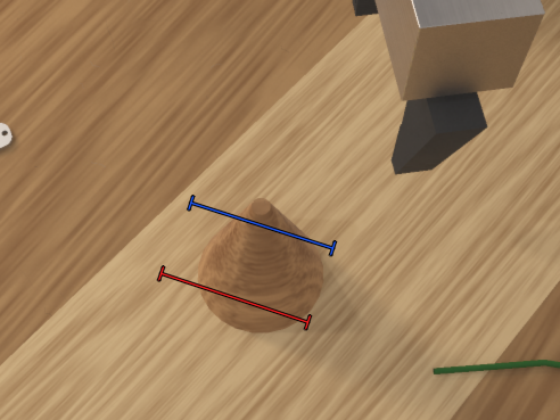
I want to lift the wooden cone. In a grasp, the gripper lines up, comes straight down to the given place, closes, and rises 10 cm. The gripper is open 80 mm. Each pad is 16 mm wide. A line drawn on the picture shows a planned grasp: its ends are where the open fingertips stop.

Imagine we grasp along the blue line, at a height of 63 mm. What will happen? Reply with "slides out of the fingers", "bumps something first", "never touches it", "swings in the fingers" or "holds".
holds
